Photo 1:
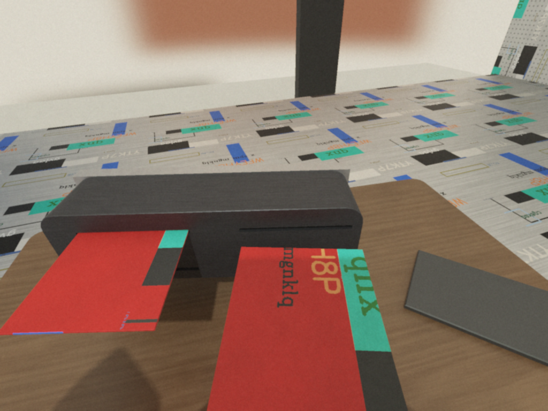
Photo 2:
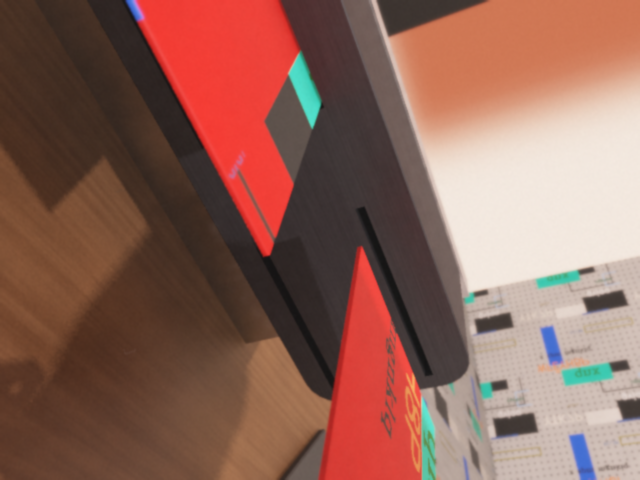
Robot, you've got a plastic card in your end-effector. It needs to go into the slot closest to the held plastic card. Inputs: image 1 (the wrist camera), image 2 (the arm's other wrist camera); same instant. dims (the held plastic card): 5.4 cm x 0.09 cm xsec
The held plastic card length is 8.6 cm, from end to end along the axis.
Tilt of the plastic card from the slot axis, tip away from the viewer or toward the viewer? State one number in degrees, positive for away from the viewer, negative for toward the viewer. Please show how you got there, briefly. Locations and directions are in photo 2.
Tip at (399, 344)
30 mm back along its center line: (395, 451)
If it were straight, that would be at (396, 459)
The difference has a component of 7.1 px toward the viewer
At about 3.37 px/mm, that's 7.1 / 3.37 = 2.1 mm
Its tail end leans asin(2.1 / 30) = 4° that way, so its tip points away from the viewer
=> +4
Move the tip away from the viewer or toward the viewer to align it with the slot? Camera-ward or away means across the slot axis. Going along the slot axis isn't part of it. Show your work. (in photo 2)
Photo 2: tip at (399, 344), slot at (397, 299)
Photo 1: tip at (301, 248), slot at (295, 228)
Let g be the gap along the axis, d the offset away from photo 2's camera, and s the offset to the right in photo 2
s ≈ 0.6 mm
In photo 2 it looks 10.0 mm out along the axis: 0.64 g + 0.76 d = 10.0
In photo 1 it looks 1.3 mm across the axis (right is positive): 0.9 d + 0.43 s = 1.3
Solving: g = 14.3 mm, d = 1.2 mm
=> Toward
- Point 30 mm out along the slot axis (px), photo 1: (301, 276)
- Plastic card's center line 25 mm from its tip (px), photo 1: (302, 294)
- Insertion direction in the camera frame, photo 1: [-0.02, -0.58, 0.81]
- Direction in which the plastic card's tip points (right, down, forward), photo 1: [0.05, -0.57, 0.82]
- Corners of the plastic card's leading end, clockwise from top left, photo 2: (359, 252), (363, 251), (432, 422), (429, 422)
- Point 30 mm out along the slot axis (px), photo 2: (395, 394)
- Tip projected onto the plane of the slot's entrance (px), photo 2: (400, 303)
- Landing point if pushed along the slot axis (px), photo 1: (298, 228)
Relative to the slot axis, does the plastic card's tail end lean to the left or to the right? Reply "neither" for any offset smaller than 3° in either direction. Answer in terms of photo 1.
Left
